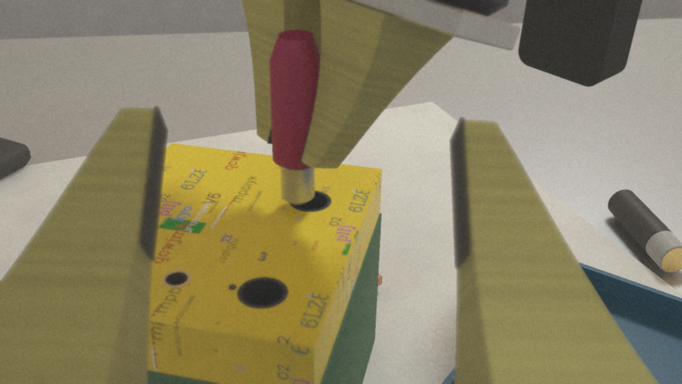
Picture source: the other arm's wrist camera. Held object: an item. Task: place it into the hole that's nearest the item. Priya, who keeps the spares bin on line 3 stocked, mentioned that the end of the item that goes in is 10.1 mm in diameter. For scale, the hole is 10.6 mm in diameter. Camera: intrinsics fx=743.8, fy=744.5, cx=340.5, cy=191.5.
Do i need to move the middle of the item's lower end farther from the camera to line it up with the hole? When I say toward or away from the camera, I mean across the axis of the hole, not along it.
Yes
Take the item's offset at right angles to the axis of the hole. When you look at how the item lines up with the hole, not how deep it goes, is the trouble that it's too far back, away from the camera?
No
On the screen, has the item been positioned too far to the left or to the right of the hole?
It has been positioned too far to the left.
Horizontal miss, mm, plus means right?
-4 mm
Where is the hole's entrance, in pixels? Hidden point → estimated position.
(310, 200)
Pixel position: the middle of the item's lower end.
(297, 198)
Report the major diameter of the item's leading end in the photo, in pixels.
23 px
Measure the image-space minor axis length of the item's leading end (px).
12 px
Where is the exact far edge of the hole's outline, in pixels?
(310, 192)
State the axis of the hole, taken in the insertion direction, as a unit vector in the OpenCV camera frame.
[-0.02, 0.86, 0.50]
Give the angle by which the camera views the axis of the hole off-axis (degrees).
59°
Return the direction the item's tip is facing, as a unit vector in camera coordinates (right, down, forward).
[-0.02, 0.86, 0.50]
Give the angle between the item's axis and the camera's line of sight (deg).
59°
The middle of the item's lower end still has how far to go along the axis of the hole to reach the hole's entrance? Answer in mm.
3 mm
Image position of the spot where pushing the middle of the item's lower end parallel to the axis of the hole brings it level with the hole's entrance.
(298, 206)
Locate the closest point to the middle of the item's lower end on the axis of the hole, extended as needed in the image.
(310, 193)
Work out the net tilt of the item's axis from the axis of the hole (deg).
0°
